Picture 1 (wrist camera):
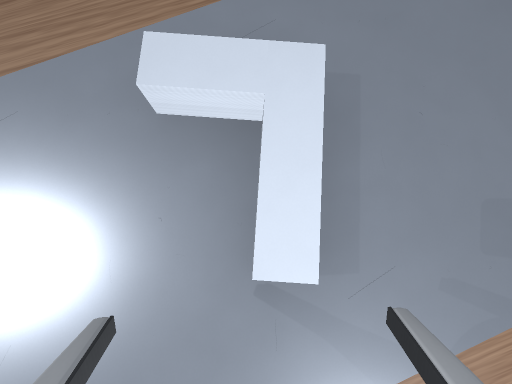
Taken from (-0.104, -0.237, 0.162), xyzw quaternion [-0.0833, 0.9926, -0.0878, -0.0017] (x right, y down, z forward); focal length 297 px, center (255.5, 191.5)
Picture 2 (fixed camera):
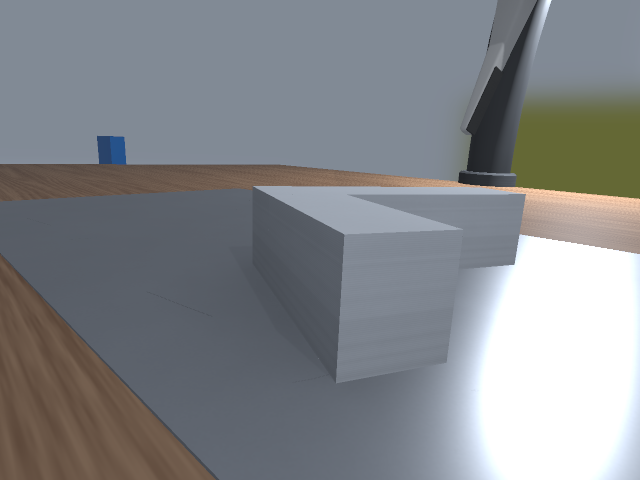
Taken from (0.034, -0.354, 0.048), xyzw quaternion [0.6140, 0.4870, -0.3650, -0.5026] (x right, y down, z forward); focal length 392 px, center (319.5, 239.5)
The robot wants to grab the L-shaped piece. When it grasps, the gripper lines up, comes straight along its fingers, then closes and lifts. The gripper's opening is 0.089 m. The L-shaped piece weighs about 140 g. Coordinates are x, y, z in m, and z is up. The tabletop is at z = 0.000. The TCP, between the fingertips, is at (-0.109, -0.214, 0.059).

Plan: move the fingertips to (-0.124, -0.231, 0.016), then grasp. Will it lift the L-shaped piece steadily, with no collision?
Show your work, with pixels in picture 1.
Open fingertips: (196, 267) and (381, 262)
Their height above the table: 0.016 m
Way in: clear.
The fingers overlap it by 0.018 m from their tips.
Width at the pads: 0.028 m
Once gripped, the pads press on it head-on.
Weight: about 140 g
Center of mass: (258, 132)
The pads can hold that.
Answer: Yes.

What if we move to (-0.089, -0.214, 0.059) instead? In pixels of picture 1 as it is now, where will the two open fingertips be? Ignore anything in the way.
(56, 313) and (327, 304)

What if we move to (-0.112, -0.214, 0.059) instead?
(125, 325) and (396, 316)
